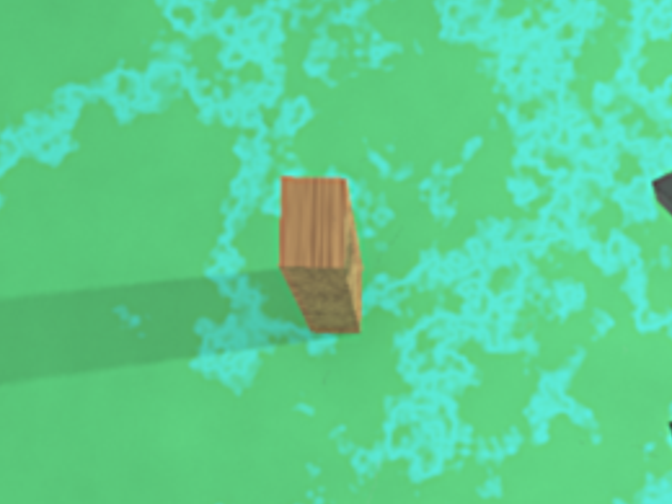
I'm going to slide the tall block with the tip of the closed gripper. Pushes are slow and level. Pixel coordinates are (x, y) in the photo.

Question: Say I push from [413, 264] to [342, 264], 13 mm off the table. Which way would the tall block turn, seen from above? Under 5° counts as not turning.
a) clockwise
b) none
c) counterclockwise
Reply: c
